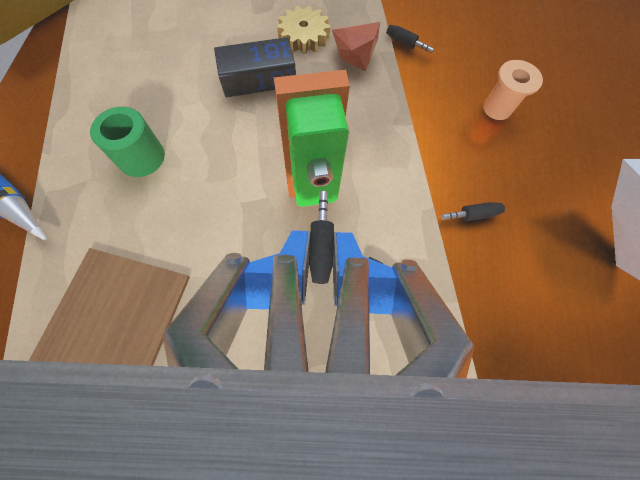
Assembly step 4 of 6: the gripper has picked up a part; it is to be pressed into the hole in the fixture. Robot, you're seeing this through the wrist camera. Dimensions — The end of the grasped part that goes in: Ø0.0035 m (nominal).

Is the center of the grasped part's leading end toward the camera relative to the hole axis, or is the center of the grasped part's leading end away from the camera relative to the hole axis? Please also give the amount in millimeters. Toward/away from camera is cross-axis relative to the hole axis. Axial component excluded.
Toward, 2 mm
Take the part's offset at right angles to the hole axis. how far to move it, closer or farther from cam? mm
farther, 2 mm
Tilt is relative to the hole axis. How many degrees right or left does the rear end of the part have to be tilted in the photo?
11.8° right.
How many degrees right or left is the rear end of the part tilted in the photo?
11.8° left.
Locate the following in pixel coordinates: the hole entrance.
(321, 181)
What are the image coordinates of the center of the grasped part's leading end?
(323, 191)
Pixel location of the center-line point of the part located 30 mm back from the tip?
(320, 265)
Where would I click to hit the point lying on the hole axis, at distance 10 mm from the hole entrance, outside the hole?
(325, 203)
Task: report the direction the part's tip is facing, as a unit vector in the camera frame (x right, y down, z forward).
[0.04, -0.94, 0.33]
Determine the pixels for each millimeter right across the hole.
2.4
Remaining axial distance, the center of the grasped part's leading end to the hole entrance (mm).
6 mm
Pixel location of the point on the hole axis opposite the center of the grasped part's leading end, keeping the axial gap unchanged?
(324, 194)
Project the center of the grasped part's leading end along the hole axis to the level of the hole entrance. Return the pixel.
(321, 178)
